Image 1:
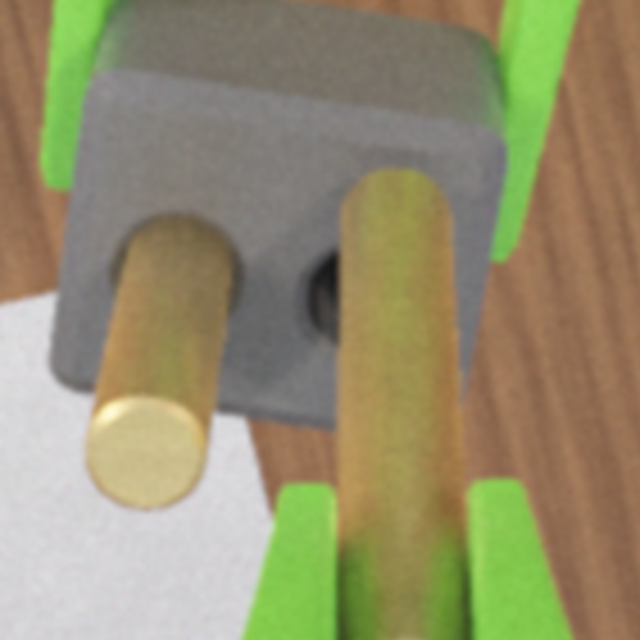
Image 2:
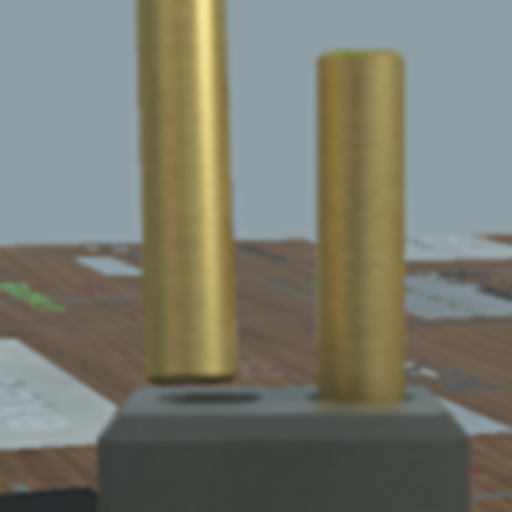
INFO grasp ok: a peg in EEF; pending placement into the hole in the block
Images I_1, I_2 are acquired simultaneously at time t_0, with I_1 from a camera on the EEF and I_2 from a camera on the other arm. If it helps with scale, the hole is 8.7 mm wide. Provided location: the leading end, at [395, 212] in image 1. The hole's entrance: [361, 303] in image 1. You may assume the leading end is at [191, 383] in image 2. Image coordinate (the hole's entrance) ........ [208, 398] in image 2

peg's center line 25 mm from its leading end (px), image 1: [399, 394]
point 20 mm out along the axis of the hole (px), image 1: [359, 411]
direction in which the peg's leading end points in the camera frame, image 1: [-0.03, -0.46, 0.89]
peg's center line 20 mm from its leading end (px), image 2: [185, 161]
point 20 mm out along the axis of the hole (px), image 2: [207, 184]
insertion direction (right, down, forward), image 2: [0.00, 1.00, 0.05]
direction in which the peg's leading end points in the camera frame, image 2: [0.03, 0.99, -0.10]
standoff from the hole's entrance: 2.3 mm
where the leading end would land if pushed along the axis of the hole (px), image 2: [192, 408]
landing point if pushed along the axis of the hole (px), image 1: [395, 202]

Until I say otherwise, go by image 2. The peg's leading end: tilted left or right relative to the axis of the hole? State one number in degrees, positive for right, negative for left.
1.4

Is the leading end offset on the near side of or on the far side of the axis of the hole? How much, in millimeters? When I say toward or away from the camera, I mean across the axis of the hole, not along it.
8.5 mm to the near side

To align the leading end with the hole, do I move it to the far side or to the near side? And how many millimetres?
8.5 mm to the far side

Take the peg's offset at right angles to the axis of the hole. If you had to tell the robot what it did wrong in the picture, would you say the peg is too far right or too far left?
I'd say it's too far left.

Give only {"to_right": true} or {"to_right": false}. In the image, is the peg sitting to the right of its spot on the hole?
{"to_right": false}

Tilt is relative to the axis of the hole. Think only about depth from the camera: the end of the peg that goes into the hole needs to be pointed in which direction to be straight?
Away from the camera

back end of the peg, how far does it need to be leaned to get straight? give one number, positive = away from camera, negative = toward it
-8.6°
